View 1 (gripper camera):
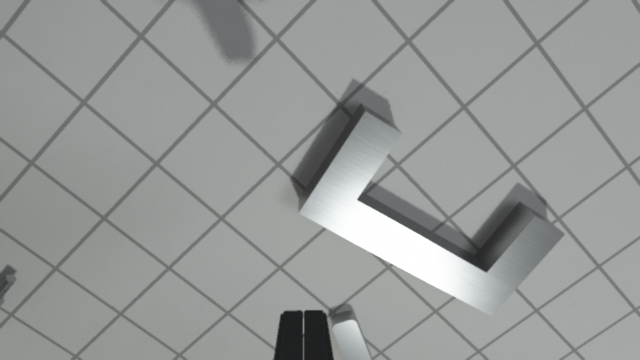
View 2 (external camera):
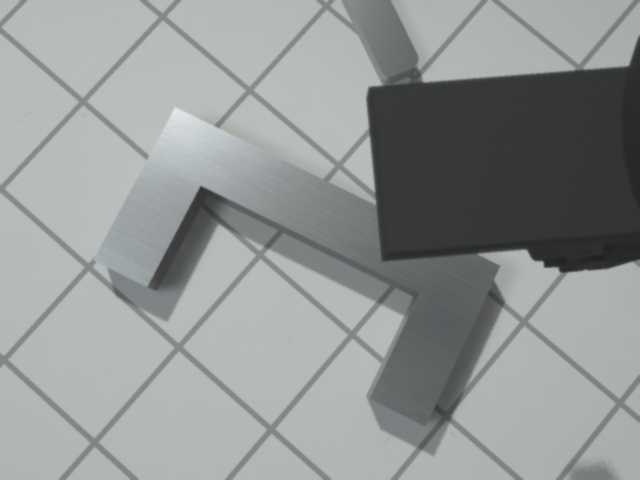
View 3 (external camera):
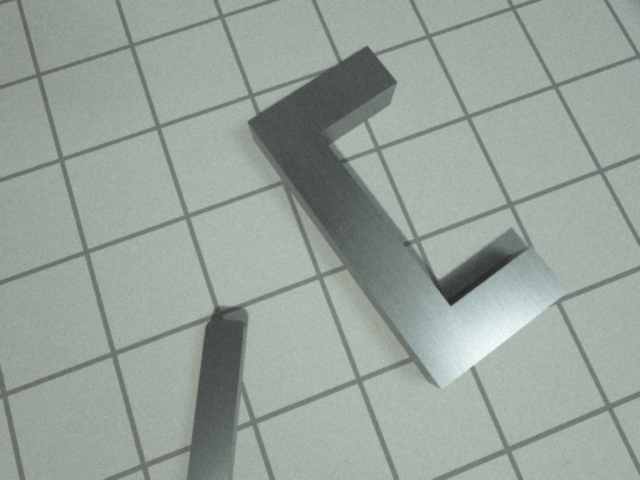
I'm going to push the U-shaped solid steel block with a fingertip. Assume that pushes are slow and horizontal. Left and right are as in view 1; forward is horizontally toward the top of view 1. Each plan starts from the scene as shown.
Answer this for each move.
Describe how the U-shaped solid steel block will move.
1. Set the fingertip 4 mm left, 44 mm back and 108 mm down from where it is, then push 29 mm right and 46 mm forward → It slides, and turns clockwise by about 15° (seen from above).
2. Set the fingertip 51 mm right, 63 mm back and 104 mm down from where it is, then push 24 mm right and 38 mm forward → It slides, and turns counterclockwise by about 15° (seen from above).
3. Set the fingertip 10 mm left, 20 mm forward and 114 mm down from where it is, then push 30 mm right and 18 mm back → It slides along with almost no turn.
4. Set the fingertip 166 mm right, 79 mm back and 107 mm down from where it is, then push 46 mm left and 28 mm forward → It slides along with almost no turn.
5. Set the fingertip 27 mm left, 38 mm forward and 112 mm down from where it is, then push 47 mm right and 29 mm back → It slides along with almost no turn.
